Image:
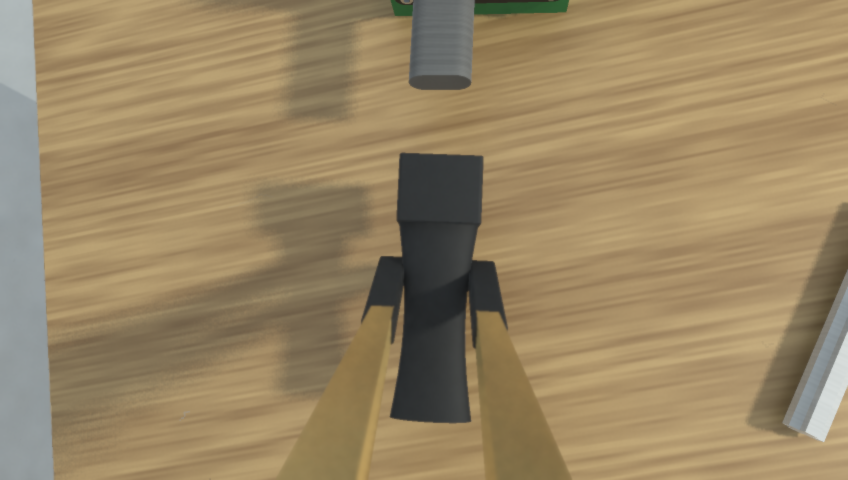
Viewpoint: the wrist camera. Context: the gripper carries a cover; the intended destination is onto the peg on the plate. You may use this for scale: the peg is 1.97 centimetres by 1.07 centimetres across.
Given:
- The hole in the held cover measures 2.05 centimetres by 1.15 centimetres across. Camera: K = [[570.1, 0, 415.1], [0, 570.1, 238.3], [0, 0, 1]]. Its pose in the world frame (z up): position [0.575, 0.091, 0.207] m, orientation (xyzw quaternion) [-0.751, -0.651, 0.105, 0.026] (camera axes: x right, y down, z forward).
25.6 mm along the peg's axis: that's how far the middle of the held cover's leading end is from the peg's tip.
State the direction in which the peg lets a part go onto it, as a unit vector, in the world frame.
[-0.98, 0.18, 0.00]
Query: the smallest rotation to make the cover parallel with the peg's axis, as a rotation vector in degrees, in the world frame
[-1, -5, 0]
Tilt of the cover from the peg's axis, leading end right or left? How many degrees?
0°
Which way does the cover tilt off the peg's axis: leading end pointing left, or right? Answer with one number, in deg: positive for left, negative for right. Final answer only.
0
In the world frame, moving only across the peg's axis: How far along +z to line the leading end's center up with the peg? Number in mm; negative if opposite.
-1
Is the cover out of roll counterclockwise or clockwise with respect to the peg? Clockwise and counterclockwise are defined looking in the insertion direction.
clockwise
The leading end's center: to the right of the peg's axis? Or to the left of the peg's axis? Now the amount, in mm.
right, 2 mm
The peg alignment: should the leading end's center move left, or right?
left
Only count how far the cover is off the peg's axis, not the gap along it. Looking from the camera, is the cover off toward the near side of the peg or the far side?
Near side
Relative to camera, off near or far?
Near
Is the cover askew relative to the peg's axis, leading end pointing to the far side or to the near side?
near side
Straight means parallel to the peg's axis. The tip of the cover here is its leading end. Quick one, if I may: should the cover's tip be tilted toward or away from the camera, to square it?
Away
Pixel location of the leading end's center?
(441, 159)
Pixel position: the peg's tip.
(439, 82)
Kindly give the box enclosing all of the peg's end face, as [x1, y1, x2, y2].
[408, 74, 471, 90]
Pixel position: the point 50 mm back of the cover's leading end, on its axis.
(434, 326)
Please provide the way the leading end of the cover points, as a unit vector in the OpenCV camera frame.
[0.05, -1.00, 0.09]
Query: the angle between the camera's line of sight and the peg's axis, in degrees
65°
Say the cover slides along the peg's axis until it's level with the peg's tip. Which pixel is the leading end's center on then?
(444, 80)
